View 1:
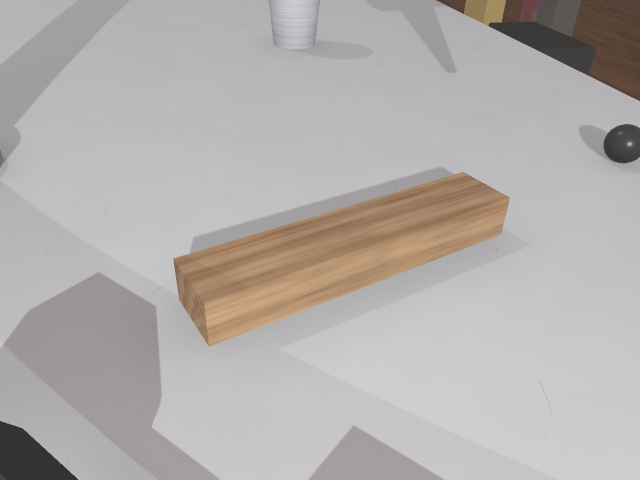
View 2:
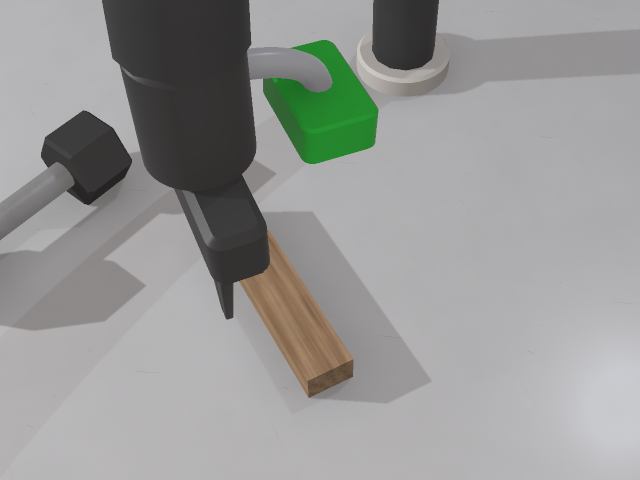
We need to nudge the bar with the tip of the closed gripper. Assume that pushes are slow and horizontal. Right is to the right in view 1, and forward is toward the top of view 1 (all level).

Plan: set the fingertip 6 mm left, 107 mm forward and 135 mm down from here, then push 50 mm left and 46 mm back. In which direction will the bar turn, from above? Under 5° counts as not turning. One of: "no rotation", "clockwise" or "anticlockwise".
no rotation
